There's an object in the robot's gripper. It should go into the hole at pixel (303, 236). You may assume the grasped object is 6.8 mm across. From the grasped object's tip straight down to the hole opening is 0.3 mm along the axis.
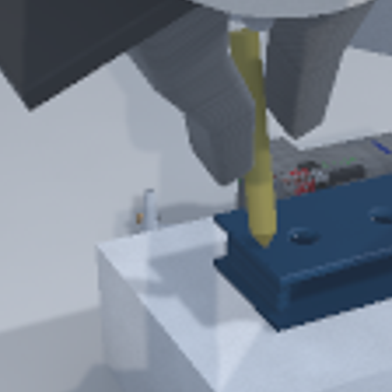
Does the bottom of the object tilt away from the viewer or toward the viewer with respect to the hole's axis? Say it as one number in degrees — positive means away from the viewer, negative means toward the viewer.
-7
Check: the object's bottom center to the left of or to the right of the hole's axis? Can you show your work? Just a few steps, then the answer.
Bottom at (265, 245), hole at (303, 236)
Gap along the axis ≈ 0.3 mm
Pushed straight in, it lands at (265, 246)
Its miss has a component of 37.3 px to the left
Scale that way ≈ 4.0 px/mm
Offset = 37.3 / 4.0 = 9.3 mm
Answer: Left
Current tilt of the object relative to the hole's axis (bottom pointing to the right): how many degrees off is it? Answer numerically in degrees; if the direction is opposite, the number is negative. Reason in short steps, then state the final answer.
Bottom at (265, 245)
50 mm back along its center line: (244, 37)
If it were straight, that would be at (275, 45)
The difference has a component of 33.0 px to the left
At about 4.55 px/mm, that's 33.0 / 4.55 = 7.3 mm
Its tail end leans asin(7.3 / 50) = 8° that way, so its bottom points to the right
Answer: 8
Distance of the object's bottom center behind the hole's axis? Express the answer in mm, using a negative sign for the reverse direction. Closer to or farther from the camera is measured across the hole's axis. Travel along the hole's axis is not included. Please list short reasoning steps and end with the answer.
Bottom at (265, 245), hole at (303, 236)
Gap along the axis ≈ 0.3 mm
Pushed straight in, it lands at (265, 246)
Its miss has a component of 12.4 px toward the viewer
Scale that way ≈ 2.03 px/mm
Offset = 12.4 / 2.03 = 6.1 mm
Answer: -6.1
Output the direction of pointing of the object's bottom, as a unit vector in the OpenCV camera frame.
[0.11, 0.87, 0.48]
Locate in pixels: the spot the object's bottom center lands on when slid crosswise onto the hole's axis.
(303, 235)
